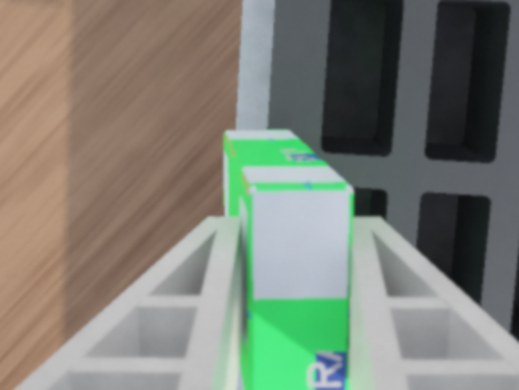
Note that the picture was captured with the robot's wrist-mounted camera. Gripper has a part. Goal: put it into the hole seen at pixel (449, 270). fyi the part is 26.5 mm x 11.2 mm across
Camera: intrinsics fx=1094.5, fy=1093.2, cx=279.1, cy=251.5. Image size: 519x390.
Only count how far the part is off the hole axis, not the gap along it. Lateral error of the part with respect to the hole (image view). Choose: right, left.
Left

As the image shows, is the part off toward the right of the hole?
No

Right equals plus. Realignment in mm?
33.8 mm

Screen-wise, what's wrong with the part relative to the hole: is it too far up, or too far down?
It's too far up on the screen.

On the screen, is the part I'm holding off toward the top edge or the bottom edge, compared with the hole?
top

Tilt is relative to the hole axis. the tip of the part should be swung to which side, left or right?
right

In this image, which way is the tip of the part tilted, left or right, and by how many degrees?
Left, 5 degrees

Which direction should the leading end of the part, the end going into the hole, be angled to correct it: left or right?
right

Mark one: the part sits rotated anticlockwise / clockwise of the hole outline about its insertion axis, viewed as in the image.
anticlockwise
